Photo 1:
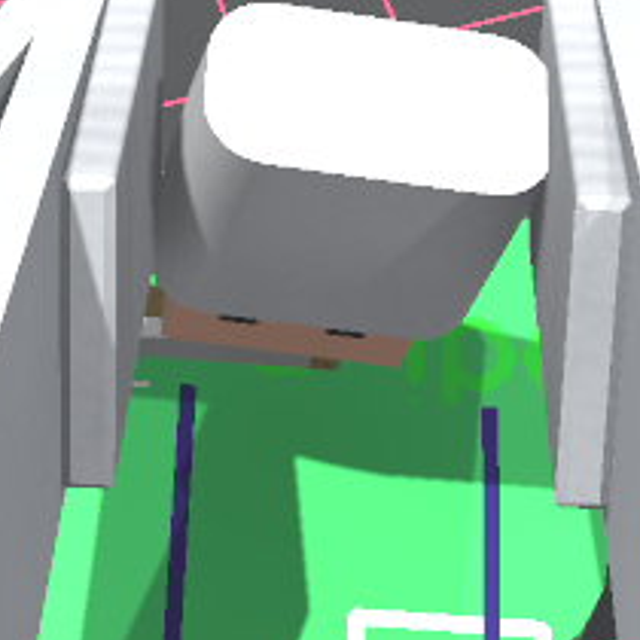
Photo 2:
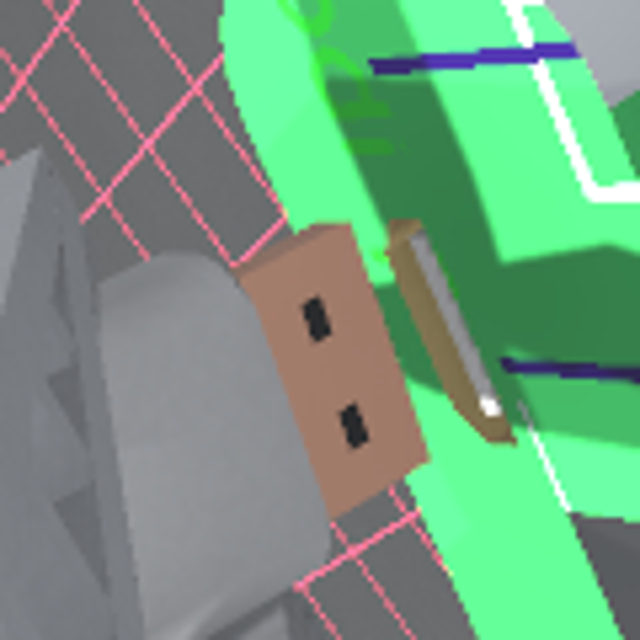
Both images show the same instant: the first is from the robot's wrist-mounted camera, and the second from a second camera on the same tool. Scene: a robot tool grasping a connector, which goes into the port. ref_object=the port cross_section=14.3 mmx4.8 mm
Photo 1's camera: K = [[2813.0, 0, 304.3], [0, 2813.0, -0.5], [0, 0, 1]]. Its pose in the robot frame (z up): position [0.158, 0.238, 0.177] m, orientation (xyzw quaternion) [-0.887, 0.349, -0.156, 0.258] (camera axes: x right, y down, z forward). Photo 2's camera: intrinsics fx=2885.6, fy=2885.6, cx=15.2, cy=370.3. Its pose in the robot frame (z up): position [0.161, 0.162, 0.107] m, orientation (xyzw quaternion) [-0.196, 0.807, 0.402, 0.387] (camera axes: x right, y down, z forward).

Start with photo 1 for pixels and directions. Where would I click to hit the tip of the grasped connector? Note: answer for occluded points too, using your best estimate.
(281, 318)
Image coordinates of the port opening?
(222, 326)
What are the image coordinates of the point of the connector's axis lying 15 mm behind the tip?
(332, 206)
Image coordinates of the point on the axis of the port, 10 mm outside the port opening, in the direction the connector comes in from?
(235, 243)
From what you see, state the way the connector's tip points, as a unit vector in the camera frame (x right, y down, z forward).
[-0.19, 0.50, 0.85]
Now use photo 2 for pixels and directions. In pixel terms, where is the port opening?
(444, 333)
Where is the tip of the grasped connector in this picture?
(367, 339)
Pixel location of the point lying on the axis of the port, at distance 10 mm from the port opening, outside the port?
(310, 424)
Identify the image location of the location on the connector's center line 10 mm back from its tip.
(228, 417)
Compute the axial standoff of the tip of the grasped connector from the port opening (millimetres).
6.0
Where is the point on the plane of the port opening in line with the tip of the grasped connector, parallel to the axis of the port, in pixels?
(448, 285)
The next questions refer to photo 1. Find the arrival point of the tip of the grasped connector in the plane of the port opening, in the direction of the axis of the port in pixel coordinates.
(272, 365)
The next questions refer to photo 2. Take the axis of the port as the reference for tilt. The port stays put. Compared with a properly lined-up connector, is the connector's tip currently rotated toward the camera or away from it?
The tip is rotated 6° away from the camera.
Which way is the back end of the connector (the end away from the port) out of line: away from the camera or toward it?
Toward it
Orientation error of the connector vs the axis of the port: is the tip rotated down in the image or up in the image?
down
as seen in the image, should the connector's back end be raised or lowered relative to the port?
it should be lowered.
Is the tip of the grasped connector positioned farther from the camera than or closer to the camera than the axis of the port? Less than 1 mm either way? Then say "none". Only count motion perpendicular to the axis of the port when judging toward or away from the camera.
closer
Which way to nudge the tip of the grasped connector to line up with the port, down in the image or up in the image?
down
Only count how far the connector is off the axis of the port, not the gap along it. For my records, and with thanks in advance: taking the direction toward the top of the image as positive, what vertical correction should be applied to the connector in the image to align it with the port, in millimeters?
-2.1 mm
